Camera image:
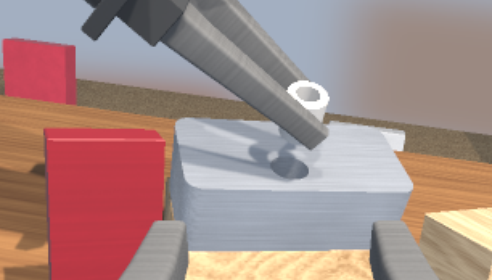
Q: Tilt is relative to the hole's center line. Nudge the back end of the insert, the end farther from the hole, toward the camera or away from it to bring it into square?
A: Away from it
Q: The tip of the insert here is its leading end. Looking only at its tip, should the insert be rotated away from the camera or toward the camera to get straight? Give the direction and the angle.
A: Toward the camera, 10°
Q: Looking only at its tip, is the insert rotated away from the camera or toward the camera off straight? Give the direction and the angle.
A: Away from the camera, 10°
